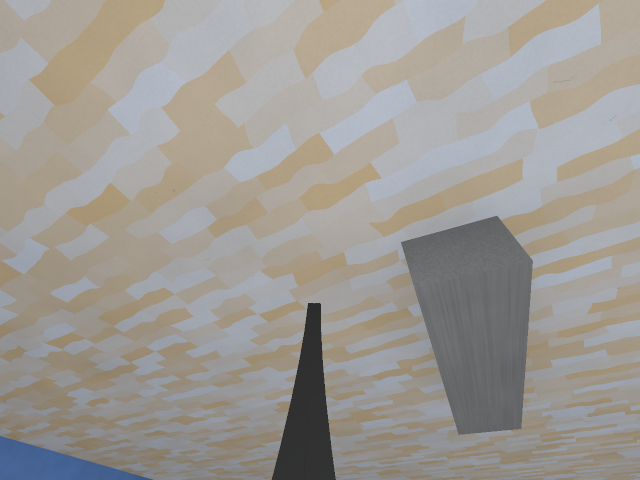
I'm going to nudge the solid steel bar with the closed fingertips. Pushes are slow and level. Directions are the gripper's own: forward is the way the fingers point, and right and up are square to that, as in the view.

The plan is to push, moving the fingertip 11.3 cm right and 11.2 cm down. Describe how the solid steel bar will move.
It slides, and turns counterclockwise by about 10° (seen from above).

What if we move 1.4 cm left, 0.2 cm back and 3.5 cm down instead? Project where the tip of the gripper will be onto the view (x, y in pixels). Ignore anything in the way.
[290, 354]

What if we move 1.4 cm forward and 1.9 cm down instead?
[316, 312]

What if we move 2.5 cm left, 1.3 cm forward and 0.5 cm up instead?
[265, 283]

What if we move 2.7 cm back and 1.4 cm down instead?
[312, 384]

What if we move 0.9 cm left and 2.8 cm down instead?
[299, 343]
